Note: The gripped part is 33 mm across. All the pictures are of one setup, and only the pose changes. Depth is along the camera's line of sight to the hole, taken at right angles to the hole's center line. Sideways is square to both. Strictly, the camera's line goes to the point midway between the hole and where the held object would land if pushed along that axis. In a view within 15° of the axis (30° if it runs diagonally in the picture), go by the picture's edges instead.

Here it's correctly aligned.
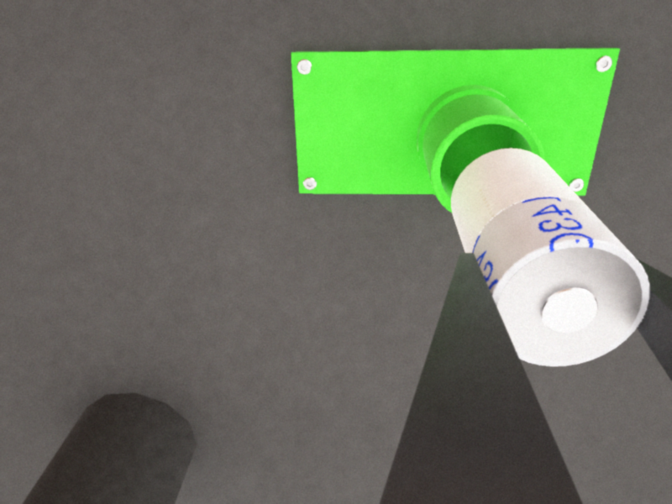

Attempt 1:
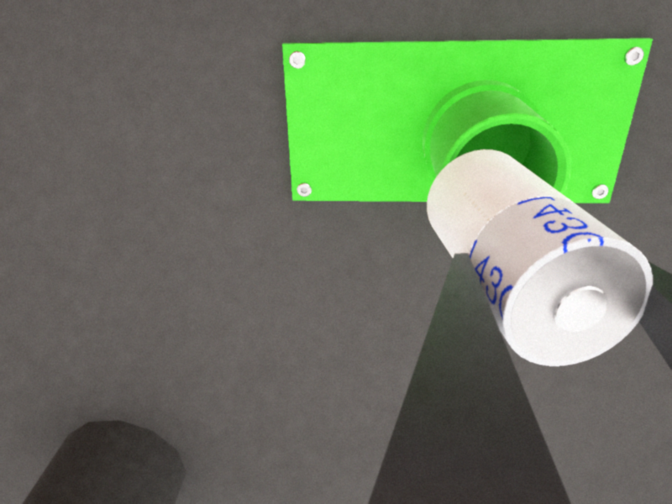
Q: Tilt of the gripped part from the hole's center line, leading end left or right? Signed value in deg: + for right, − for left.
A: -9

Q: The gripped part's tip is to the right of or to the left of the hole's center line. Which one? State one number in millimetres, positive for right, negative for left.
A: -11

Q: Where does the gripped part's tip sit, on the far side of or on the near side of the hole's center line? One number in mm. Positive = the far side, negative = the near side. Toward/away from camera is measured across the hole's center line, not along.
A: 0
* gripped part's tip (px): (476, 199)
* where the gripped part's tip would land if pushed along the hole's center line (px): (475, 195)

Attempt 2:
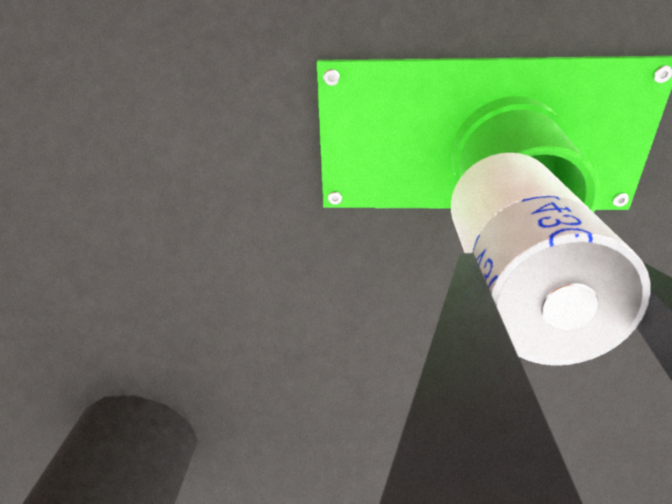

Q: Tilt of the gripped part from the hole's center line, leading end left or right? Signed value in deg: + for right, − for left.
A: -4

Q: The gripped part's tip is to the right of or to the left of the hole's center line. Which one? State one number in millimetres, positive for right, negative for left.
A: -9

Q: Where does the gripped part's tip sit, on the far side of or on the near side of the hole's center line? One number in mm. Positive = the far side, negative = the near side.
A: -10
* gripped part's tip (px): (502, 202)
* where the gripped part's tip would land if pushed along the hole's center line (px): (498, 192)

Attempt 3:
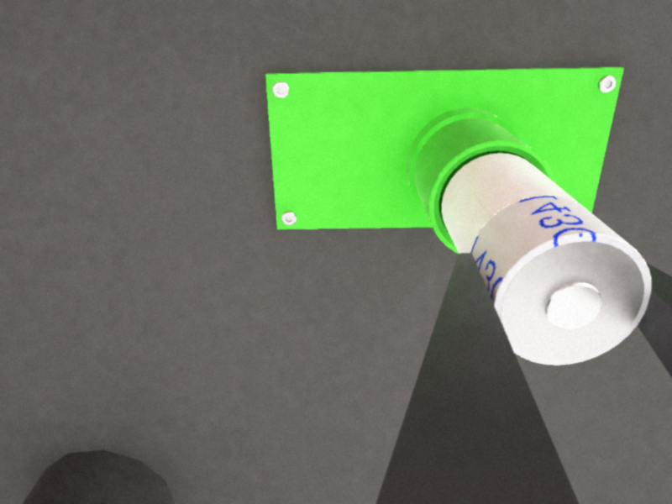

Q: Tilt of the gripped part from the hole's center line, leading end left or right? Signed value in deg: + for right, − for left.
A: 0

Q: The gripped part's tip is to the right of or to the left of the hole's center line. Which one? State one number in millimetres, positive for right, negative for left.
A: 0

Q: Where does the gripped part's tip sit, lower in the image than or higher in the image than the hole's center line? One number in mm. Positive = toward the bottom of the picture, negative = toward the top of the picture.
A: 0
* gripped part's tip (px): (492, 203)
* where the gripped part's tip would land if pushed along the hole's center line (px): (492, 203)

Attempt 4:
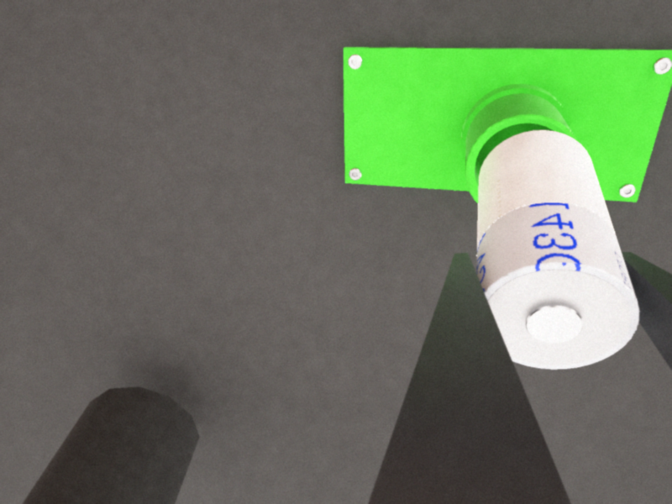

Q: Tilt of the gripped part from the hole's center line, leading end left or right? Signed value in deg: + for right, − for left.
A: 4

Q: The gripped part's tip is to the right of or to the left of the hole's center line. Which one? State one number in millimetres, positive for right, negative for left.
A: 3

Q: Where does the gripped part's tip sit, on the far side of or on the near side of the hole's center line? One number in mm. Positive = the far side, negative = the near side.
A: -7
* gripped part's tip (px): (533, 179)
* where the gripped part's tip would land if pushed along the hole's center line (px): (524, 150)
